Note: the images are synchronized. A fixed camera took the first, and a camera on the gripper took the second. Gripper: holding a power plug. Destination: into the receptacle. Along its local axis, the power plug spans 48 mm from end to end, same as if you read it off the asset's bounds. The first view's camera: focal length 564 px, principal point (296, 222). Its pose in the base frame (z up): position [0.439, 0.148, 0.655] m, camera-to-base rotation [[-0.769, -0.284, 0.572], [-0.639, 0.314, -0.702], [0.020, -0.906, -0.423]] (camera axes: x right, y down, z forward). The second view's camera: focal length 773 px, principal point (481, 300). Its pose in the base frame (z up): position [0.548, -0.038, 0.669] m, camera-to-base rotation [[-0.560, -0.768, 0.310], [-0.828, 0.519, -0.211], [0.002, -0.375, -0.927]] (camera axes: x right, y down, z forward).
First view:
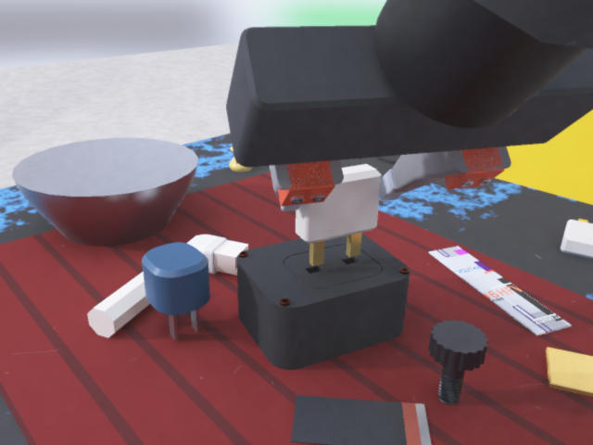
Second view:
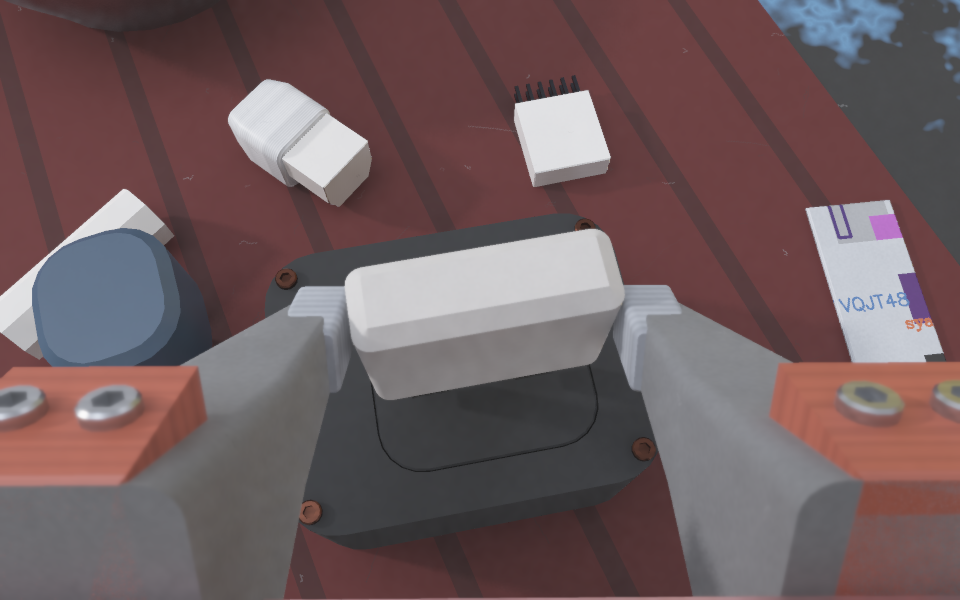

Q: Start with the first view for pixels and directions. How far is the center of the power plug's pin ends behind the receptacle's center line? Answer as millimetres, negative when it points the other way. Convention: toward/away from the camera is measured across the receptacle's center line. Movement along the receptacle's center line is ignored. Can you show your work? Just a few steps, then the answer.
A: The first view: leading end at (335, 259), receptacle at (332, 264)
The second view: leading end at (483, 374), receptacle at (480, 372)
Let g be the gap along the axis, d the offset away from the first view's camera, and s the offset to the right in the first view
s ≈ 1.1 mm
In the first view it looks 2.7 mm out along the axis: 0.87 g + 0.49 d = 2.7
In the second view it looks -0.4 mm out along the axis: 0.29 g + 0.89 d - 0.34 s = -0.4
Solving: g = 3.8 mm, d = -1.3 mm
Final answer: -1.3
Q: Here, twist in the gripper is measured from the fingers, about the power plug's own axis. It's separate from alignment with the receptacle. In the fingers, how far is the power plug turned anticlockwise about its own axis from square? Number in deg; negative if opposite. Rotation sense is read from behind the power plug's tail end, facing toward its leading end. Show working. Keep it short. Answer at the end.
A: Across its leading end, its midline runs from (311, 265) to (358, 254)
Square in the fingers, that would run from (309, 263) to (360, 256)
So it's rolled about 10° anticlockwise
Final answer: +10
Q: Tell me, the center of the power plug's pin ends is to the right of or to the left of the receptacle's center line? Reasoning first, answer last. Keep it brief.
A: Leading end at (335, 259), receptacle at (332, 264)
Gap along the axis ≈ 3.7 mm
Pushed straight in, it lands at (334, 266)
Its miss has a component of 2.1 px to the right
Scale that way ≈ 1.91 px/mm
Offset = 2.1 / 1.91 = 1.1 mm
Final answer: Right
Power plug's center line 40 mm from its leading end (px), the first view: (338, 188)
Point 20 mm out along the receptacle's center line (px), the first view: (334, 230)
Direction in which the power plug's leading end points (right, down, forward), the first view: [-0.02, 0.91, 0.42]
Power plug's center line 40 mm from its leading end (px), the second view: (484, 302)
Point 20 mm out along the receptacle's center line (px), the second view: (480, 341)
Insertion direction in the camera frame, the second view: [0.00, 0.38, 0.93]
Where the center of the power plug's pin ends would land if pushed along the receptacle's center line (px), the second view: (483, 379)
